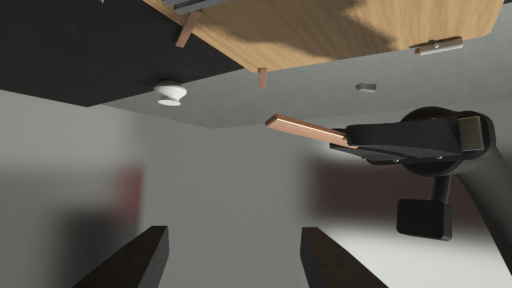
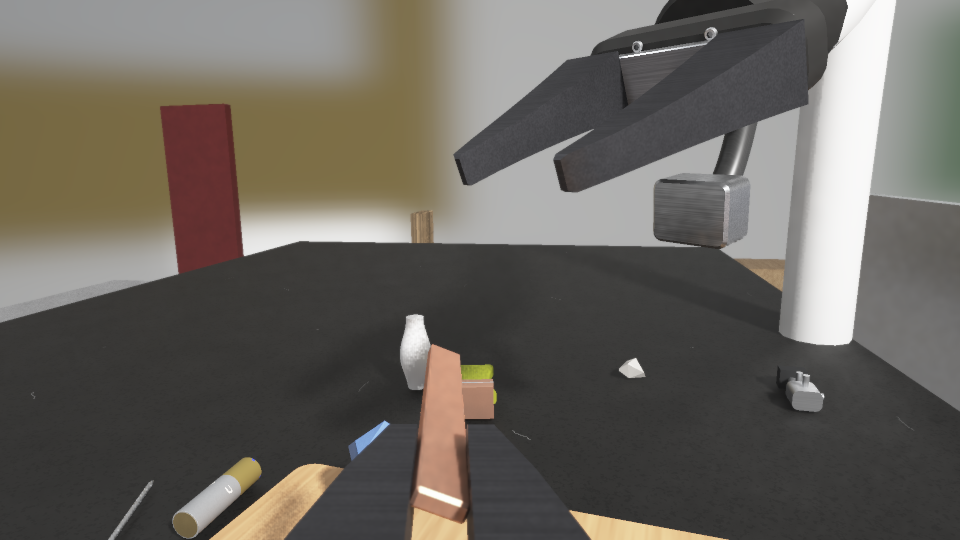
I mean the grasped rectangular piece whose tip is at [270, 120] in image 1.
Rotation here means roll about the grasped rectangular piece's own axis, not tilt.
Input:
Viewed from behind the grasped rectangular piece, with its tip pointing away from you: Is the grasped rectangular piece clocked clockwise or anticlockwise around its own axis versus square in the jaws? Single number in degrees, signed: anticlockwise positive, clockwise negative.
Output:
-20.8
